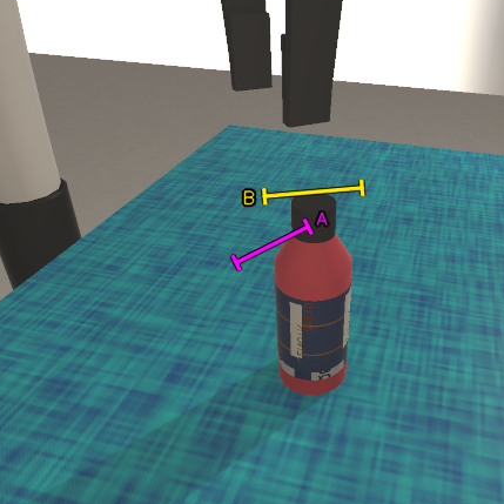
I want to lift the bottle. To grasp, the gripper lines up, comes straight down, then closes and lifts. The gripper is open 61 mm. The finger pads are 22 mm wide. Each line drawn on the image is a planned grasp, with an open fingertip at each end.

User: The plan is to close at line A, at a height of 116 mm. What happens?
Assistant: A finger hits the bottle on the way in.
